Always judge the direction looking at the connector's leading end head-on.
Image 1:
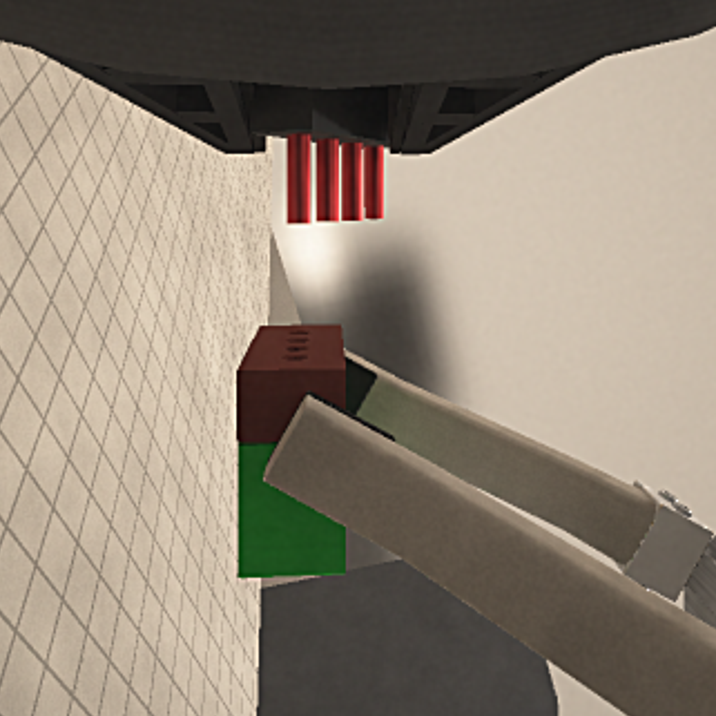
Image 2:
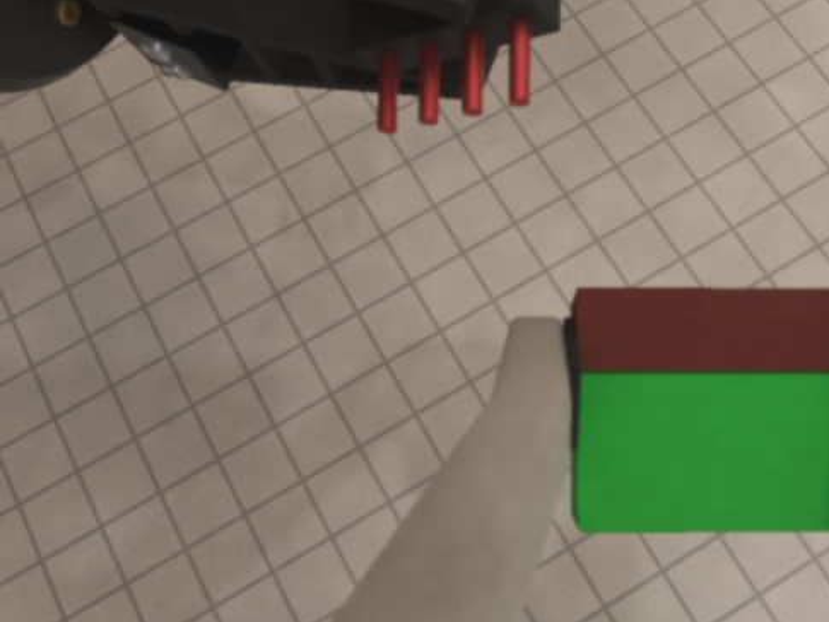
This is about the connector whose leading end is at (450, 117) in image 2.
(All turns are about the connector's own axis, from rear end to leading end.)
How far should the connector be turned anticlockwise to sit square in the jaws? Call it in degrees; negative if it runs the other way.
-27.8
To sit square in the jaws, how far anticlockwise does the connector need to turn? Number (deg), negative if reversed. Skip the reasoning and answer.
-27.8
